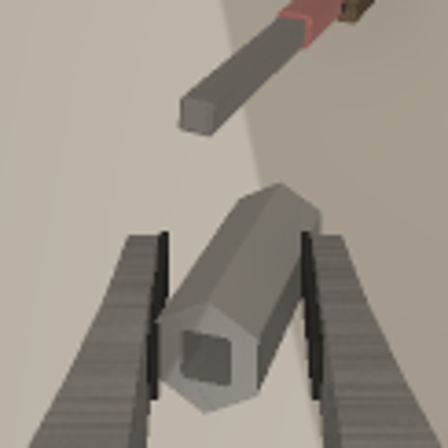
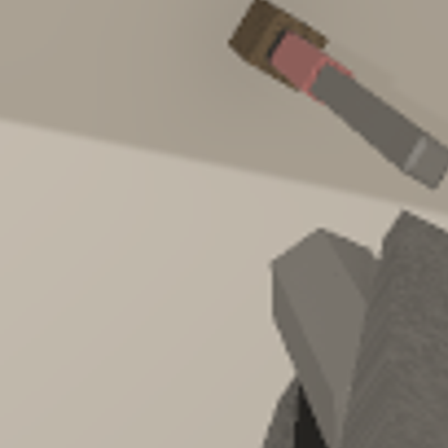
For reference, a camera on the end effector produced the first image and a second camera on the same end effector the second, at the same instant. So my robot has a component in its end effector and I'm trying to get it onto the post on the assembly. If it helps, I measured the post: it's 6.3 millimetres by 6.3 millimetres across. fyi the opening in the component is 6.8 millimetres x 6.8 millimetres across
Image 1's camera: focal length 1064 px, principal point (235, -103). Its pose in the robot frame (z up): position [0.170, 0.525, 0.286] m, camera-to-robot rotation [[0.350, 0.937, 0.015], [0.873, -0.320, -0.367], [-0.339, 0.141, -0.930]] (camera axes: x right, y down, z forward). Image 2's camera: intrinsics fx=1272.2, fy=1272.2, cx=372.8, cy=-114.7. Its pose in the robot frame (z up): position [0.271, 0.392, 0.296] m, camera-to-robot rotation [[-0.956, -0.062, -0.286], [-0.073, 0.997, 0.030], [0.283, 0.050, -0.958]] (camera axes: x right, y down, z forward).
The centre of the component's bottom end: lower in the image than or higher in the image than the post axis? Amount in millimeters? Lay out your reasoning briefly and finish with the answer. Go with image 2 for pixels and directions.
Leading end at (321, 282), post at (431, 164)
Gap along the axis ≈ 10.8 mm
Pushed straight on, it lands at (303, 256)
Its miss has a component of 80.2 px toward the bottom of the picture
Scale that way ≈ 6.78 px/mm
Offset = 80.2 / 6.78 = 11.8 mm
So: lower, 11.8 mm
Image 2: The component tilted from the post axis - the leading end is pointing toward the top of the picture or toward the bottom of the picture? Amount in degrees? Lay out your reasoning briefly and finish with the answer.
Leading end at (321, 282)
10 mm back along its center line: (338, 313)
If it were straight, that would be at (340, 309)
The difference has a component of 3.4 px toward the bottom of the picture
At about 7.68 px/mm, that's 3.4 / 7.68 = 0.4 mm
Its tail end leans asin(0.4 / 10) = 2° that way, so its leading end points toward the top of the picture
So: up, 2°
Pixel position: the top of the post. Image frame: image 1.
(194, 118)
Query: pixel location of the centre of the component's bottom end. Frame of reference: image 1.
(279, 227)
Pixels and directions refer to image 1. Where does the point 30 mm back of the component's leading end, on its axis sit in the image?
(224, 325)
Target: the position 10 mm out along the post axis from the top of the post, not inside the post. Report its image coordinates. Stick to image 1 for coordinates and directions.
(171, 138)
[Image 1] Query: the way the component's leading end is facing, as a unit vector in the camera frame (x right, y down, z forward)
[0.29, -0.15, 0.95]
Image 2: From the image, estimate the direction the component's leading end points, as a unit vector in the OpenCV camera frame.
[-0.25, -0.09, 0.96]
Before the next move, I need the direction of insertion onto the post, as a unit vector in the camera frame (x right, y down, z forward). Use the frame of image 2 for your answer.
[-0.28, -0.05, 0.96]
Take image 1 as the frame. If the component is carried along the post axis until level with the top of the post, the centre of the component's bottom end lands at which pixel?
(298, 199)
